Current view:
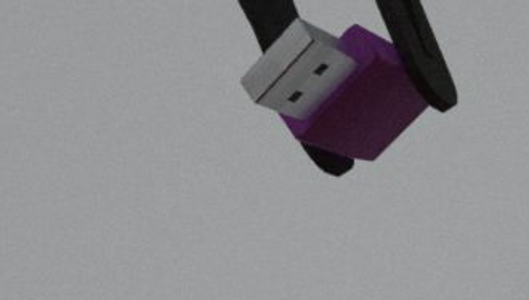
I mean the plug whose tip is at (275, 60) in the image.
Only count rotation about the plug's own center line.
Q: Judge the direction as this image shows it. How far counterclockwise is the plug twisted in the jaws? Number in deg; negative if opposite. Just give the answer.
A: 13

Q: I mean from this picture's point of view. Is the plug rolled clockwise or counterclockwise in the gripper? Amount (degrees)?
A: 13° counterclockwise

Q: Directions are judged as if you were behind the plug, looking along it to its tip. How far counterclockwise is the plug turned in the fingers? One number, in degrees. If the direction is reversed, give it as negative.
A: -13

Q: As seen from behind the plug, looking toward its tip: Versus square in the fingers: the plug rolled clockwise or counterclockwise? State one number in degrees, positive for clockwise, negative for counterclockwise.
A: 13
